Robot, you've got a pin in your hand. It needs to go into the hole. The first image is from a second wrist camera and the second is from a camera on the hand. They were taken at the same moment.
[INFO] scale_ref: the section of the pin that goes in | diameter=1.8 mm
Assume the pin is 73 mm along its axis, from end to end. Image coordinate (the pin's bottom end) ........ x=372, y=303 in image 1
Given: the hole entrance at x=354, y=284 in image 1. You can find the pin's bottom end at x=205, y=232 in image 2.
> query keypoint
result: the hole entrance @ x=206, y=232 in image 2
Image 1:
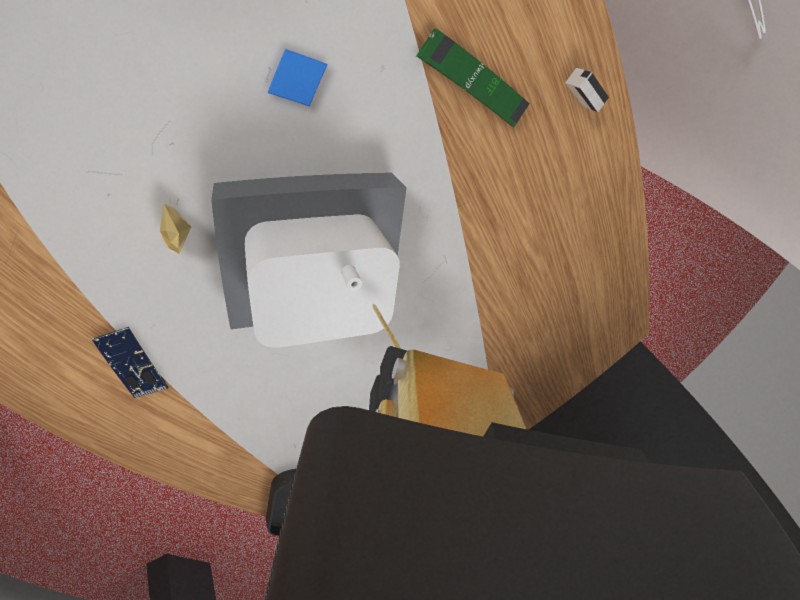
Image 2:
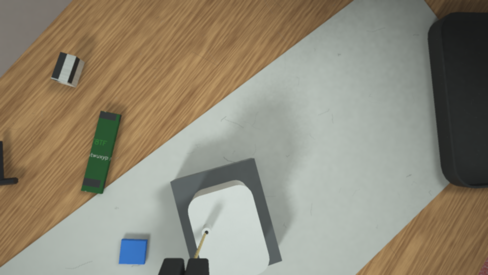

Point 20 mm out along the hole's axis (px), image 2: x=205, y=242
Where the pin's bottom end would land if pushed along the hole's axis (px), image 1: x=363, y=285
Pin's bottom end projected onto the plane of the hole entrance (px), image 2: x=206, y=226

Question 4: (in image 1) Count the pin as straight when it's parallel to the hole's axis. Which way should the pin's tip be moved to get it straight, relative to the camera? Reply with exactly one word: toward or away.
toward

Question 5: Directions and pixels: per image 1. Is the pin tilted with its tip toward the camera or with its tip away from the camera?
It's tilted 8° with its tip away from the camera.

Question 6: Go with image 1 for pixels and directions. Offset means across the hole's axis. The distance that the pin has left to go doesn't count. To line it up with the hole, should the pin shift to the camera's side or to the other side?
the camera's side

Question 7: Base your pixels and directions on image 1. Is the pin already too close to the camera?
No
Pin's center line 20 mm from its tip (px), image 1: x=387, y=330
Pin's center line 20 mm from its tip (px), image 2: x=199, y=246
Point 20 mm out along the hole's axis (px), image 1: x=368, y=313

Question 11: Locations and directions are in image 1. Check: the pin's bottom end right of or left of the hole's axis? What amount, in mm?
Right, 3 mm

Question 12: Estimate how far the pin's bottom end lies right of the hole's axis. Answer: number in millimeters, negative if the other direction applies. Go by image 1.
3
